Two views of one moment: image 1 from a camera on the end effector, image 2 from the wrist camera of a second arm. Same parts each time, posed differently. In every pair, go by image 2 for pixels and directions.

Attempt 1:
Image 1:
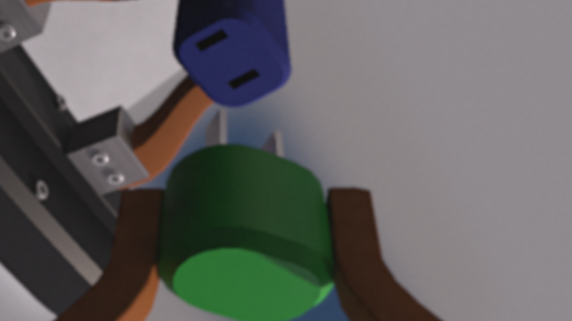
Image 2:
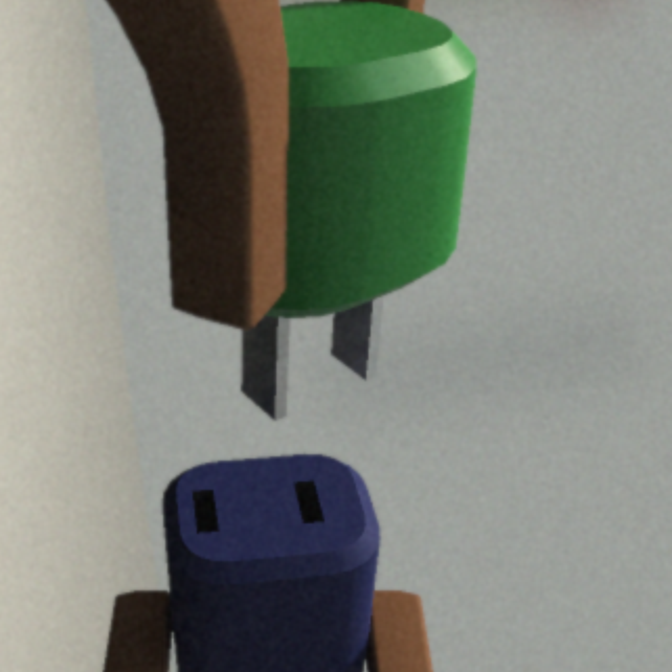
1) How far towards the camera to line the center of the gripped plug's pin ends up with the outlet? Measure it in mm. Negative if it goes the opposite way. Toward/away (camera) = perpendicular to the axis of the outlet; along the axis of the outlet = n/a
1

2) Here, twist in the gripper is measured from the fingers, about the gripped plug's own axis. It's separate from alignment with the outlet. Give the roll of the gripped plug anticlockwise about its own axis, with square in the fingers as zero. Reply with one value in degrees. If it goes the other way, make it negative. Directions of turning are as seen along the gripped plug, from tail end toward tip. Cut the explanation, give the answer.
-29

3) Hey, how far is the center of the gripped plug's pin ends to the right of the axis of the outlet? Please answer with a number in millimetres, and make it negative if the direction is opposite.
6

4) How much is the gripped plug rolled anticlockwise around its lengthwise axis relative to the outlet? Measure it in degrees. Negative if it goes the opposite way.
28

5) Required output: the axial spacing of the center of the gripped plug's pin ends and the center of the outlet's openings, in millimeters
18 mm

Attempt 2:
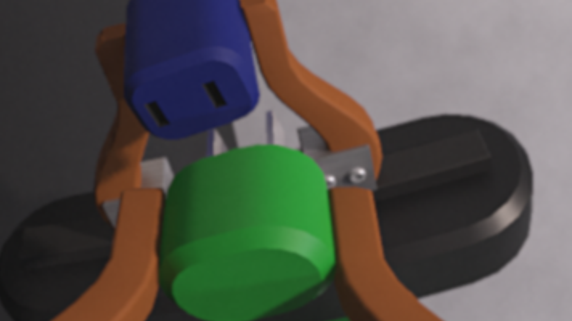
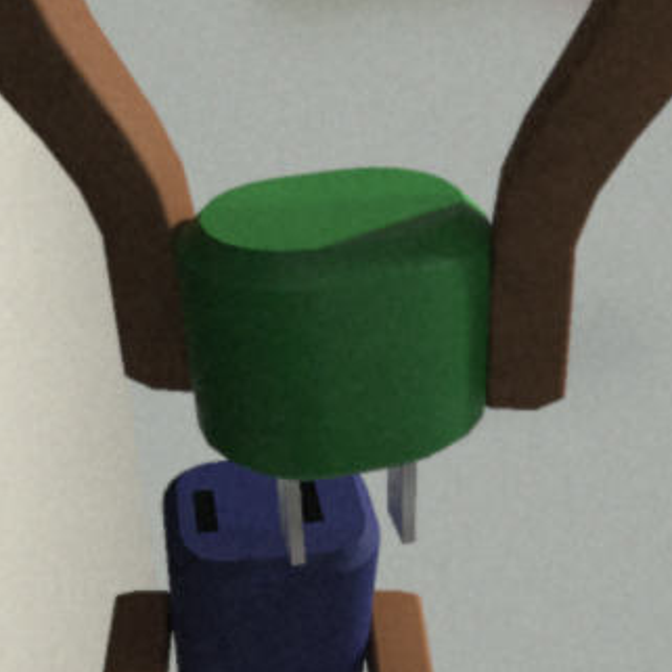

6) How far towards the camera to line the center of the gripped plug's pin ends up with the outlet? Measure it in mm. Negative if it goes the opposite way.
-8

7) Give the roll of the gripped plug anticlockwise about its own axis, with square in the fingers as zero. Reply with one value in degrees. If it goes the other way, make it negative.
23

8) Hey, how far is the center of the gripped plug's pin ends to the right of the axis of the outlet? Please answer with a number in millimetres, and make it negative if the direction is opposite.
11

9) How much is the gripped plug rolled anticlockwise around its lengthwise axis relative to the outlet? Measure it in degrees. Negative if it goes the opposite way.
2

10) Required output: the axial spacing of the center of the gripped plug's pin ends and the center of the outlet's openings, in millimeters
3 mm
